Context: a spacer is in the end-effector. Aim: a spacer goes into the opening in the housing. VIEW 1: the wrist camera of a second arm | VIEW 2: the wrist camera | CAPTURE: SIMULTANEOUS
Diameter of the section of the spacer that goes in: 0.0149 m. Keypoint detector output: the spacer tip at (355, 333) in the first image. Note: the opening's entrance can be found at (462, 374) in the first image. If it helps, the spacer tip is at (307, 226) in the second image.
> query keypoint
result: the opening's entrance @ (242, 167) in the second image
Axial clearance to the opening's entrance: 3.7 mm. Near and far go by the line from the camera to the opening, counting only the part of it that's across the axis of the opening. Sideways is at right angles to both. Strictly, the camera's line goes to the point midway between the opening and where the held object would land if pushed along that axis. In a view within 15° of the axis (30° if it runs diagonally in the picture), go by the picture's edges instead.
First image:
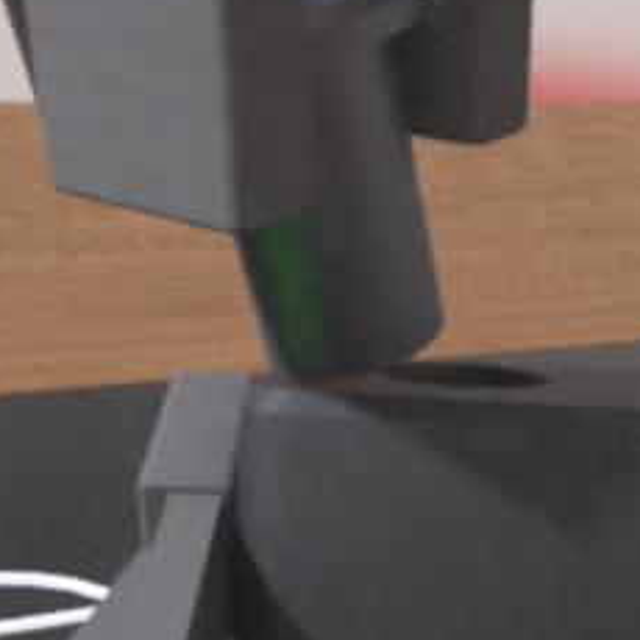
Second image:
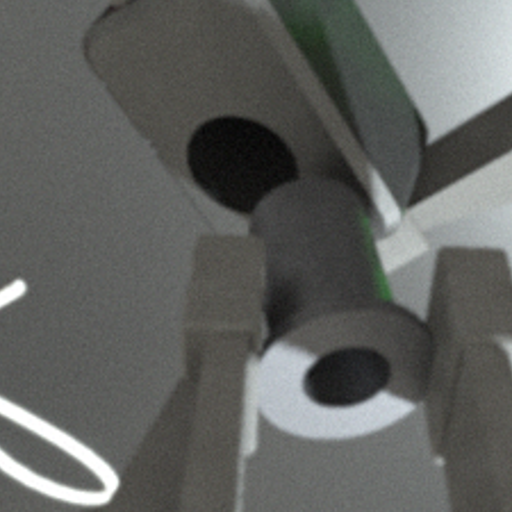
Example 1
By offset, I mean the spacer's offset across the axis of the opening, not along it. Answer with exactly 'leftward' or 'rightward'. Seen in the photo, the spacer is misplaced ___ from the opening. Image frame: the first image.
leftward
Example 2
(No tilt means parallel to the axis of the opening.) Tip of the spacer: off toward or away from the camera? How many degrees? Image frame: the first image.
Away, 21°
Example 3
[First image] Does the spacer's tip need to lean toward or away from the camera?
It needs to lean toward the camera.
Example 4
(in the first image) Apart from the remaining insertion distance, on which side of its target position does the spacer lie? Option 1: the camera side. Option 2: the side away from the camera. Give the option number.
1
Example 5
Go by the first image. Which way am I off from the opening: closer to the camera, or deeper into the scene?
Closer to the camera.
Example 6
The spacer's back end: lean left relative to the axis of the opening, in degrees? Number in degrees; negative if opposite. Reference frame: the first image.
14
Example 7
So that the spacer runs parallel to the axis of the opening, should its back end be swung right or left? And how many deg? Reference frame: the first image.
Right, 14°
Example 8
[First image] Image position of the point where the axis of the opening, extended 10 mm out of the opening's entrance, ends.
(469, 258)
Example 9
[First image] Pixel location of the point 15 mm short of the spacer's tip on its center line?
(313, 156)
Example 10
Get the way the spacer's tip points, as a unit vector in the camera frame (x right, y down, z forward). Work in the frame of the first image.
[0.19, 0.83, 0.52]
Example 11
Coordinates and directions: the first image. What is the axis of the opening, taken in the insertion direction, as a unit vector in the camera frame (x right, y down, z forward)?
[-0.06, 0.98, 0.20]
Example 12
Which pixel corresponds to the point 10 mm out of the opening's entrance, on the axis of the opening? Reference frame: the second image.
(216, 213)
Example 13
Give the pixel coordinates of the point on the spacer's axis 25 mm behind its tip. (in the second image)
(345, 371)
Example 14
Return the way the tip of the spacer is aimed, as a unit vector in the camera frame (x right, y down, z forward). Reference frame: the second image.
[-0.14, -0.69, 0.71]
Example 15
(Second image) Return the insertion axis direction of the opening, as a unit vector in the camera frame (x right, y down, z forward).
[0.29, -0.66, 0.69]
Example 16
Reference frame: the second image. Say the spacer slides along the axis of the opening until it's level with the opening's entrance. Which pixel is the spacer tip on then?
(315, 209)
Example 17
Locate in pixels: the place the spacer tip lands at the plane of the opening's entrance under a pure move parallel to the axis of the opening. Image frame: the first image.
(353, 378)
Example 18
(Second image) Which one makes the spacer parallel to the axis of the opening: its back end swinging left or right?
Left
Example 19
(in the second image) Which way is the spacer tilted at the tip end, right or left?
Left
